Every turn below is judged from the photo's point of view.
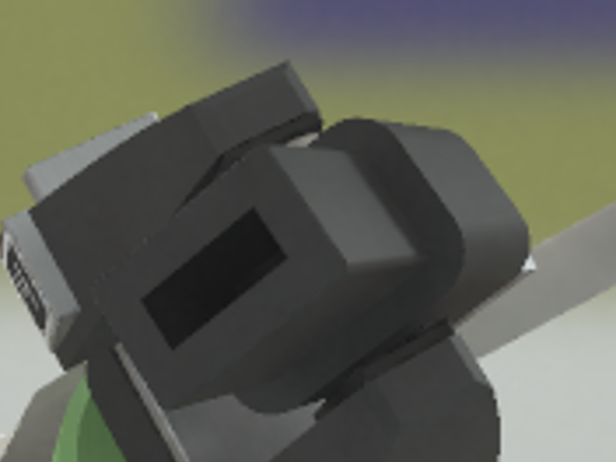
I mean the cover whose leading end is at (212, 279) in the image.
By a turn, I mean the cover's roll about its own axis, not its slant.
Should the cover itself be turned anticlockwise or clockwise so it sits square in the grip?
Clockwise
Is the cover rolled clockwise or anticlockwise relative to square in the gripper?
Anticlockwise
